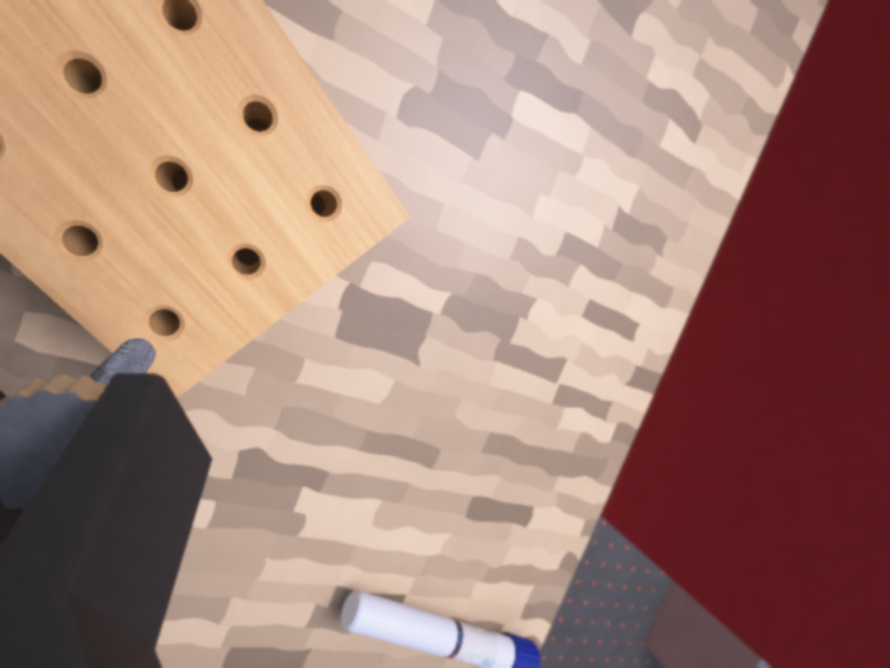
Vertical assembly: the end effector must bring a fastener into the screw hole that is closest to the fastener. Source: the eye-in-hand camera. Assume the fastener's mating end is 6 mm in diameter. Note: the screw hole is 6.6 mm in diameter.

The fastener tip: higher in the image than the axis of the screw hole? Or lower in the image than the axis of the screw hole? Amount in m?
0.000 m
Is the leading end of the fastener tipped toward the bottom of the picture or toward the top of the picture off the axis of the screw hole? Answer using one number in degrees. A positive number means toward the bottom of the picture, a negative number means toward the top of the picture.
0.1
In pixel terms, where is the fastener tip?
[137, 353]
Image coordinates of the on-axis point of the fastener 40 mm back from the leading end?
[54, 451]
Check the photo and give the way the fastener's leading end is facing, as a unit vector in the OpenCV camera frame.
[-0.35, -0.23, 0.91]
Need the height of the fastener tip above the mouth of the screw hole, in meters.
0.027 m
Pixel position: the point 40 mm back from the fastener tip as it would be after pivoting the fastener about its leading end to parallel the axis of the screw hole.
[54, 451]
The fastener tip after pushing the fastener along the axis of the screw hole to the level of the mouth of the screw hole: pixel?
[163, 322]
